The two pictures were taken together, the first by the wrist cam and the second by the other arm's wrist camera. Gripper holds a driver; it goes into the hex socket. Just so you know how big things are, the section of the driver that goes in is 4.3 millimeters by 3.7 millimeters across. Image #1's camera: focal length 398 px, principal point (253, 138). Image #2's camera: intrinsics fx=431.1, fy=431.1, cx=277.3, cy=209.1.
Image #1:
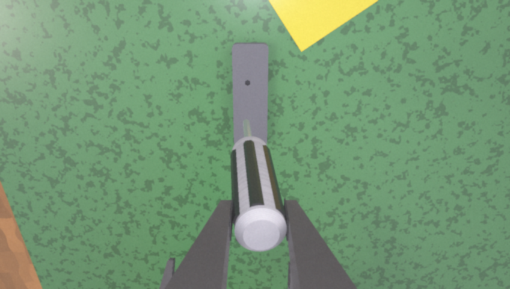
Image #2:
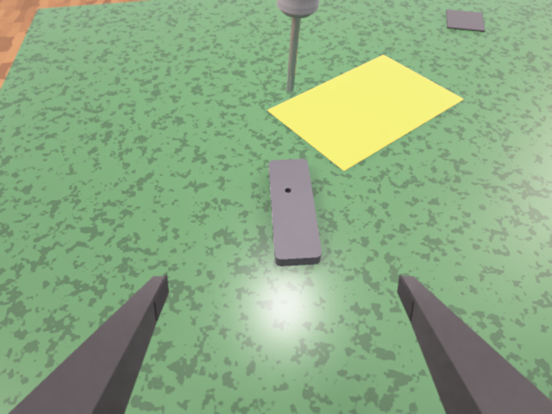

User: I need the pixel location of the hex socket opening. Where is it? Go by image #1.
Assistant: (247, 82)
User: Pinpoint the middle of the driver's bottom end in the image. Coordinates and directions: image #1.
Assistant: (246, 122)
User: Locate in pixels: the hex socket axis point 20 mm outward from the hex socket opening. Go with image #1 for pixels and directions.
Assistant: (247, 89)
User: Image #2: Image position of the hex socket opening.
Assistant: (288, 190)
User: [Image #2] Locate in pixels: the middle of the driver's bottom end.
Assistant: (289, 90)
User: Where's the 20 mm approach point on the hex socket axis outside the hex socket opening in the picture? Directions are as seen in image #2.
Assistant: (288, 169)
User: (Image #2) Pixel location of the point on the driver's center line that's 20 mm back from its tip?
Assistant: (292, 56)
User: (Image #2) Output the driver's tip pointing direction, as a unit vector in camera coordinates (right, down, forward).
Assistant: [-0.06, 0.65, 0.76]
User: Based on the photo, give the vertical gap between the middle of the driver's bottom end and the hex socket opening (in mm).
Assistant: 82
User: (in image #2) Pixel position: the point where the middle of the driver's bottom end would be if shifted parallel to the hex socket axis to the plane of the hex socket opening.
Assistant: (288, 193)
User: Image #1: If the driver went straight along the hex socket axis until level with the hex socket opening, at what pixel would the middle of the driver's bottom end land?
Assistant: (247, 86)
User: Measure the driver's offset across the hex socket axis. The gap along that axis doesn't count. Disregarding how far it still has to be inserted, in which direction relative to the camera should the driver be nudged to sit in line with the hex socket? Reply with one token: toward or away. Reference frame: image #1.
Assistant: toward
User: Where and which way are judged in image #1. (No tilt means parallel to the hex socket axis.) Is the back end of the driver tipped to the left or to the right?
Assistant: right
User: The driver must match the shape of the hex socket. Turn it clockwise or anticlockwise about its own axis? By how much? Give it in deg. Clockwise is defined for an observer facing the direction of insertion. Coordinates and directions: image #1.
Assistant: Can't tell exactly from this view: somewhere between 31° clockwise and 15° anticlockwise. I'd look again from closer, or from another side.
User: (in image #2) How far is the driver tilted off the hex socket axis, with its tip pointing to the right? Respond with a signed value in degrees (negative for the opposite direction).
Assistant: -4
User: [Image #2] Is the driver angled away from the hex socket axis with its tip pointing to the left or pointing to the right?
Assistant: left
